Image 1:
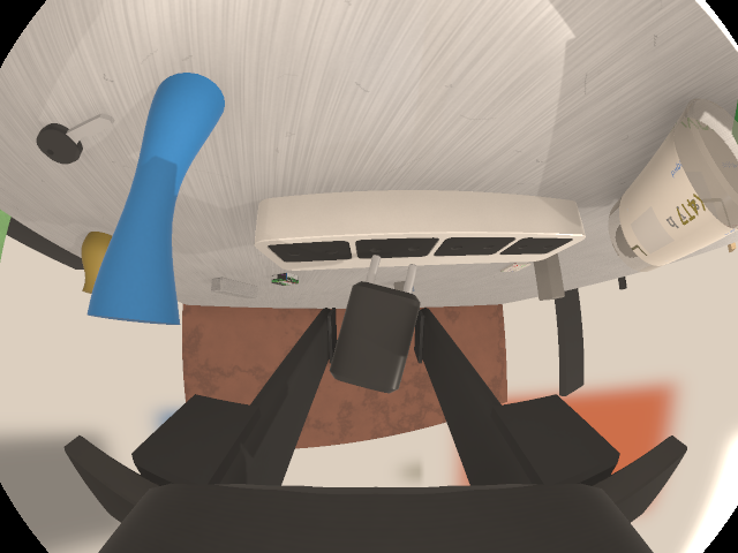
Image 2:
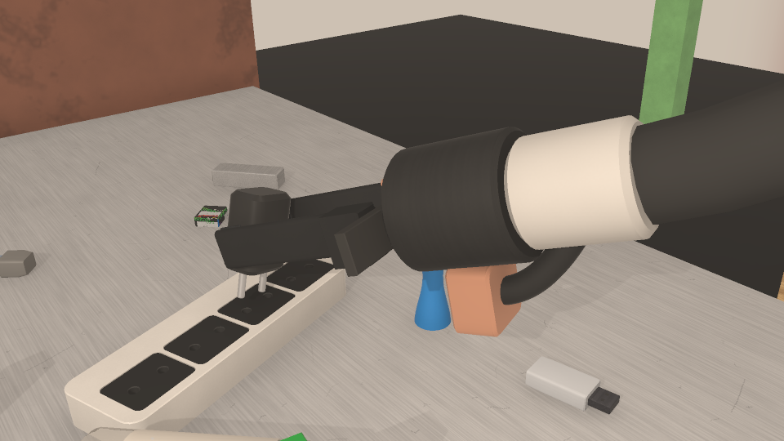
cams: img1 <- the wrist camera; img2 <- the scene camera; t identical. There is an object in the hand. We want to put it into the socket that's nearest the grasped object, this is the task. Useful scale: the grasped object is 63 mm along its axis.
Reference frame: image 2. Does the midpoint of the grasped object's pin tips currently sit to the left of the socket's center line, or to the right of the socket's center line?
Left
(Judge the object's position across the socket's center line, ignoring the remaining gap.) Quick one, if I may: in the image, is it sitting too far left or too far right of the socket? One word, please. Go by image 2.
left
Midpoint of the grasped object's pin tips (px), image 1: [395, 260]
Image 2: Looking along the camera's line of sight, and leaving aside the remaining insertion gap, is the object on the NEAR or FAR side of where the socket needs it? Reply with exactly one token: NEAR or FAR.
FAR
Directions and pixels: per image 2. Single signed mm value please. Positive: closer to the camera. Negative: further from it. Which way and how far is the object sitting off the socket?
-2.7
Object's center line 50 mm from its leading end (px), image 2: [259, 212]
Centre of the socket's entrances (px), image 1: [395, 249]
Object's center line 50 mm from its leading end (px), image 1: [369, 358]
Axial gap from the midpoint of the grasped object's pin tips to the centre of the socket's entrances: 4.7 mm
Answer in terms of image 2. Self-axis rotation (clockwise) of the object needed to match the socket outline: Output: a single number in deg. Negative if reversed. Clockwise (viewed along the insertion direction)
1
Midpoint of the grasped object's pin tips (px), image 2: [251, 294]
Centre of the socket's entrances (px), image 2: [257, 302]
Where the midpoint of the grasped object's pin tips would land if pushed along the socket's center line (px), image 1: [394, 251]
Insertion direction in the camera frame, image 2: [0.02, 0.90, 0.44]
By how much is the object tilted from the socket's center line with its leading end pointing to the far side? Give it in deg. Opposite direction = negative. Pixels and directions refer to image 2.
-13
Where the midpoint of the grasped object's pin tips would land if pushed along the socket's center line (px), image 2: [252, 301]
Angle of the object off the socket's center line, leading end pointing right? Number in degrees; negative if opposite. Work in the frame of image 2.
-12
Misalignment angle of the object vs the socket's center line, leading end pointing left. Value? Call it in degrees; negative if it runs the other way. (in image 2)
12
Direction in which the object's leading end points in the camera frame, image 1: [0.25, -0.94, 0.21]
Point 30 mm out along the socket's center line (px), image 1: [399, 310]
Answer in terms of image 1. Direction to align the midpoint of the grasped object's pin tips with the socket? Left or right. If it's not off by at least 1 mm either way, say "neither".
neither
